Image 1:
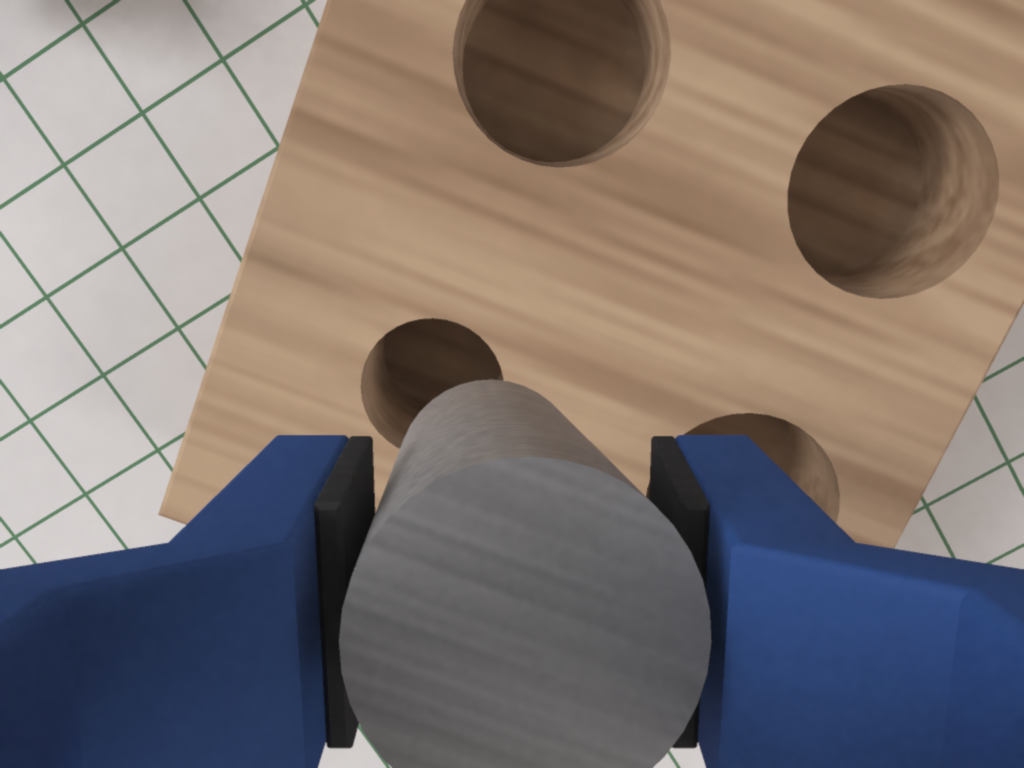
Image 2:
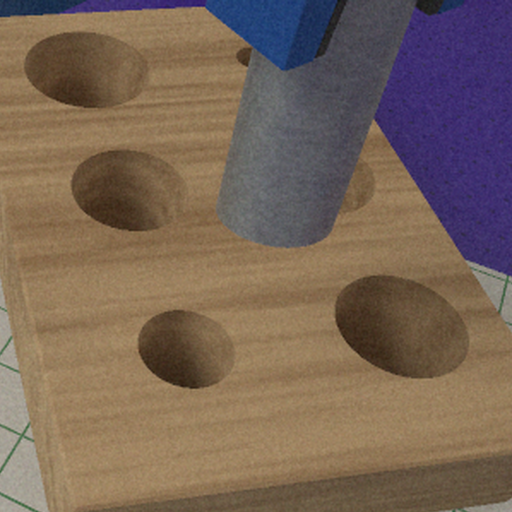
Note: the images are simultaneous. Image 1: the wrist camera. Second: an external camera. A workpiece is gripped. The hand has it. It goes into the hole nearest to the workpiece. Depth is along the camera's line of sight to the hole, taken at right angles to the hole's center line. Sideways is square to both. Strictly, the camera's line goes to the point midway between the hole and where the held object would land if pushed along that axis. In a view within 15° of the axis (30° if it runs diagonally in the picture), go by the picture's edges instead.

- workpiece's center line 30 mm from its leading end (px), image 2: (310, 91)
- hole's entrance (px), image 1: (432, 388)
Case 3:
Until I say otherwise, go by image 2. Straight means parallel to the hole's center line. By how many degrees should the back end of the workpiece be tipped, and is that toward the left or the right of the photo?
6°, toward the right.
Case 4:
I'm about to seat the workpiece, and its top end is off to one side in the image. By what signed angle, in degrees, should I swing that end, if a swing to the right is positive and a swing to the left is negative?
6°
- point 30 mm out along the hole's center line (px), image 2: (214, 276)
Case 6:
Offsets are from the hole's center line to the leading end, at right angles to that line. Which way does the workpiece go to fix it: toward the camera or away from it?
Toward the camera, 10 mm.
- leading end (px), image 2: (274, 213)
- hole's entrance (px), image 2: (186, 347)
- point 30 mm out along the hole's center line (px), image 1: (418, 434)
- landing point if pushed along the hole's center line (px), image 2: (221, 333)
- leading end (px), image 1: (490, 471)
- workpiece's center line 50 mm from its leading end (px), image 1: (508, 554)
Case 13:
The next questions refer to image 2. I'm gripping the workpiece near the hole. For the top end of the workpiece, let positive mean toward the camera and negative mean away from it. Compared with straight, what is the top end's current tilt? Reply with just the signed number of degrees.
-8
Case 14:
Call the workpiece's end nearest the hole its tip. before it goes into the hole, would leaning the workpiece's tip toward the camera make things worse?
yes
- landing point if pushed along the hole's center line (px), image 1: (495, 392)
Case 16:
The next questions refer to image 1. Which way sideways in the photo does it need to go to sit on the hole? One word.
left
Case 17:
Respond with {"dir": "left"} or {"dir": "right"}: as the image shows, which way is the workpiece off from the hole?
{"dir": "right"}
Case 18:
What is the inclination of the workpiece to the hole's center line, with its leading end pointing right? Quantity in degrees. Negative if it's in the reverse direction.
-3
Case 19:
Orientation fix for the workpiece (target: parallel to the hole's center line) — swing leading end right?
yes
